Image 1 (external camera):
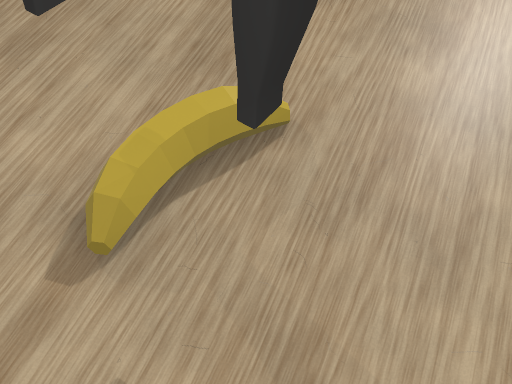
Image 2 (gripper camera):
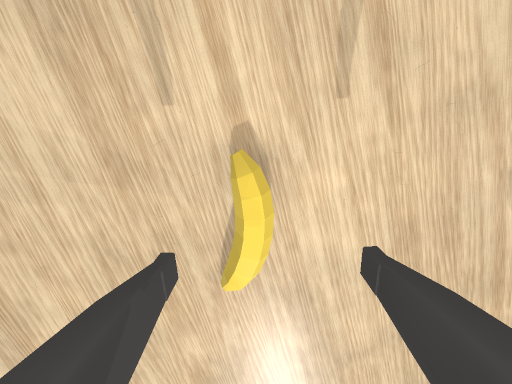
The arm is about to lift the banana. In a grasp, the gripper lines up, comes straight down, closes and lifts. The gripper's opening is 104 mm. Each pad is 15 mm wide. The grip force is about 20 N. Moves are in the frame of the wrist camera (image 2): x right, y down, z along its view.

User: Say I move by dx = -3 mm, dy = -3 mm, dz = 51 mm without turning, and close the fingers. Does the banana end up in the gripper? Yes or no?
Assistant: Yes

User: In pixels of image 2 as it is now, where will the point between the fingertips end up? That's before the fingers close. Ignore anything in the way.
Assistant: [260, 239]

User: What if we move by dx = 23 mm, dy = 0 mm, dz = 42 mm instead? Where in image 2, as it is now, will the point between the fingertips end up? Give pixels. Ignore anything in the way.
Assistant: [296, 245]

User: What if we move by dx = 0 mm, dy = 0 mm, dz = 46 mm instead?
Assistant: [265, 244]
